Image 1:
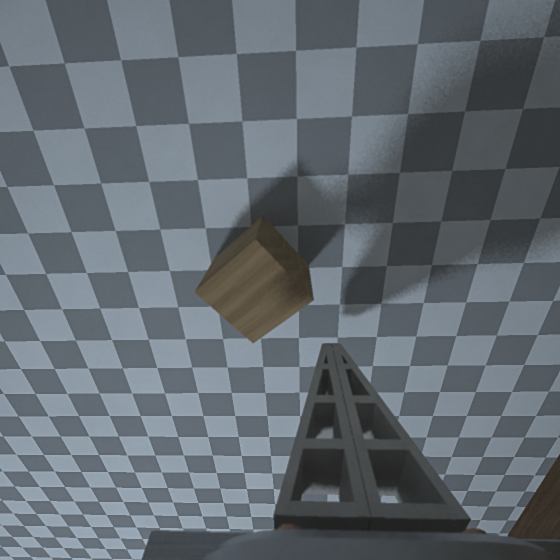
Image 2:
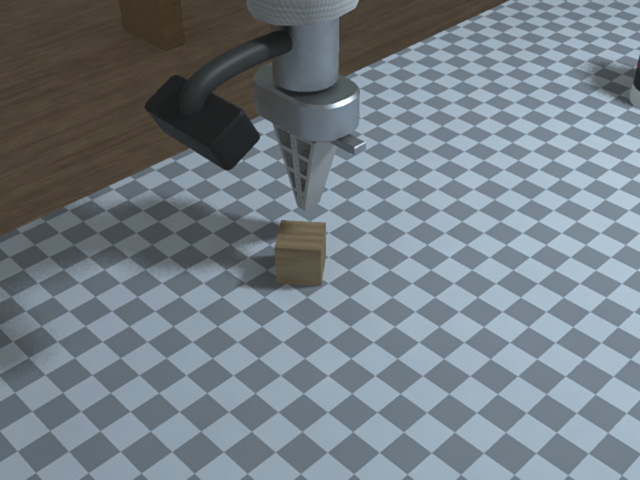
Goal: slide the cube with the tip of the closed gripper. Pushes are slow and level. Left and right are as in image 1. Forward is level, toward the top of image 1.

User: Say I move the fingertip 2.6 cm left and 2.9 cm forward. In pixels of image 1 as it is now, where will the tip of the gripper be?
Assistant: [267, 296]

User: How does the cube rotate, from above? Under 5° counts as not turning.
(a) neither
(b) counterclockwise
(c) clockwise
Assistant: a
